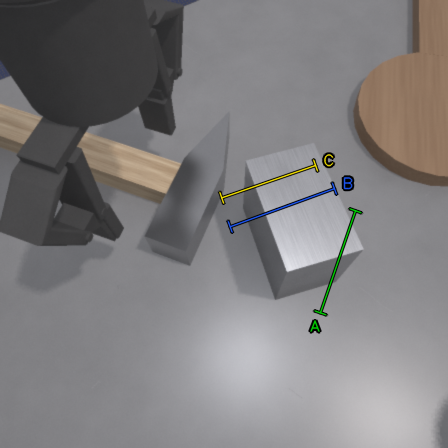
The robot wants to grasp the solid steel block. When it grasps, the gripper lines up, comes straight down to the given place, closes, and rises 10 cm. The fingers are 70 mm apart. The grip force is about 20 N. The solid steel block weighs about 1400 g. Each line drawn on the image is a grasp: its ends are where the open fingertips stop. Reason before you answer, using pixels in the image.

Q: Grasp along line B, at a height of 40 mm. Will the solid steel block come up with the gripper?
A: Open fingertips: (230, 226) and (334, 188)
Way in: clear.
The fingers overlap it by 22 mm from their tips.
Width at the pads: 42 mm
Once gripped, the pads press on it head-on.
Weight: about 1400 g
Center of mass: (293, 225), 10 mm horizontally from the middle of where it's gripped
The pads can hold that.
Answer: Yes
